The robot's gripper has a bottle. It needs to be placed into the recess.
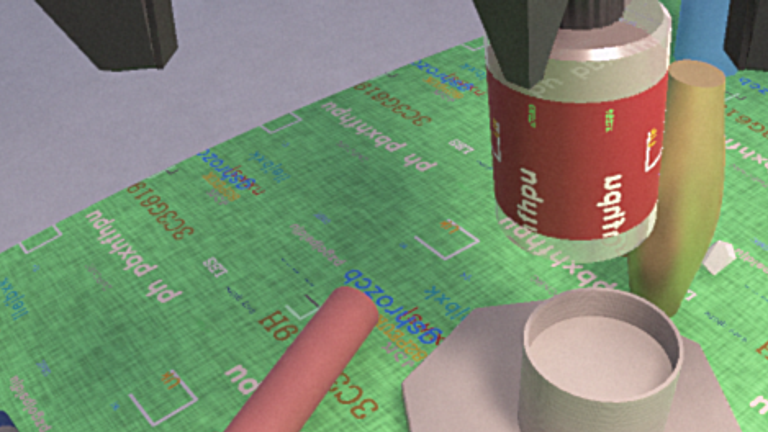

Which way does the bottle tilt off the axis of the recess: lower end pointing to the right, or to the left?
Right

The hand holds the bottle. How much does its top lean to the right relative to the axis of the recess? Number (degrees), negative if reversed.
-4

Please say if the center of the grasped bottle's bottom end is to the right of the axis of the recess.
No

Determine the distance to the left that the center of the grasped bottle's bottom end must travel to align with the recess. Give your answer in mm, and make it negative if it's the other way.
-14.6

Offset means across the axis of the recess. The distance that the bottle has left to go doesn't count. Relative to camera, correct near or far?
Near

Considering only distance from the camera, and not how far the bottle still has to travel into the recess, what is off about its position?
It is too far from the camera

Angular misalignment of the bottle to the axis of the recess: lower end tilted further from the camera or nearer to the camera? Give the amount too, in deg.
Further, 3 degrees

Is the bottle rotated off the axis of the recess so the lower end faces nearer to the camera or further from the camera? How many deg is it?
Further, 3 degrees
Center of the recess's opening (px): (604, 341)
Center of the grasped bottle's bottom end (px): (575, 214)
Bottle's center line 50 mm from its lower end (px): (576, 75)
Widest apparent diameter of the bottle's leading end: 146 px
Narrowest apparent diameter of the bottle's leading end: 92 px
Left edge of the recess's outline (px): (528, 330)
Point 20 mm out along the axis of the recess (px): (611, 296)
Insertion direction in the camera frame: [0.02, 0.62, 0.78]
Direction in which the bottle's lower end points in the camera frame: [0.10, 0.59, 0.80]
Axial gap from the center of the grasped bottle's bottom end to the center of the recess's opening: 42.5 mm
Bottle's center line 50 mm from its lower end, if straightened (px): (589, 72)
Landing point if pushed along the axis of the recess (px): (564, 313)
